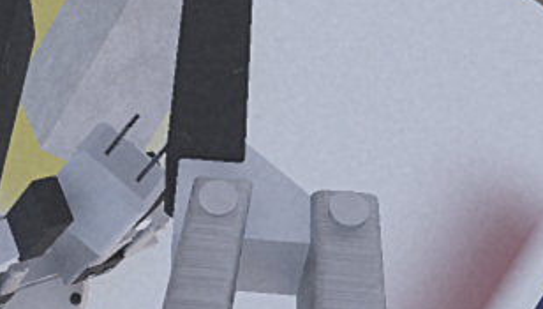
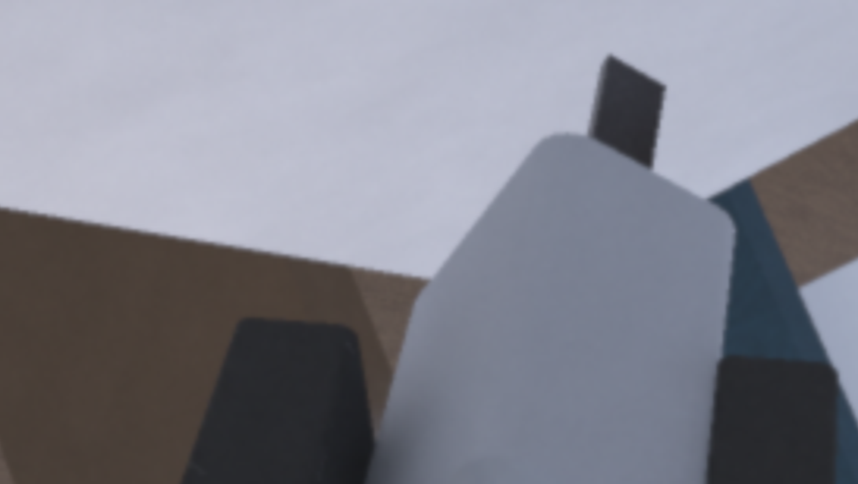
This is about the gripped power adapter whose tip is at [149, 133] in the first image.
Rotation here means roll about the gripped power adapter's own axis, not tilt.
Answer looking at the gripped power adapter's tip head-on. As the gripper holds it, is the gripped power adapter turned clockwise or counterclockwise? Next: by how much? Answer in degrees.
counterclockwise, 31 deg
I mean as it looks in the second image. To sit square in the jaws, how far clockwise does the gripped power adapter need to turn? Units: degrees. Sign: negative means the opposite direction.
-31
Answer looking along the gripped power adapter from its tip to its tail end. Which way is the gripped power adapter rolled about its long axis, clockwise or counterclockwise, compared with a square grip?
counterclockwise
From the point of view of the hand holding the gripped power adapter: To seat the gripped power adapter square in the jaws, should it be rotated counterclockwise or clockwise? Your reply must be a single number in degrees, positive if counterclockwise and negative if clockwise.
31
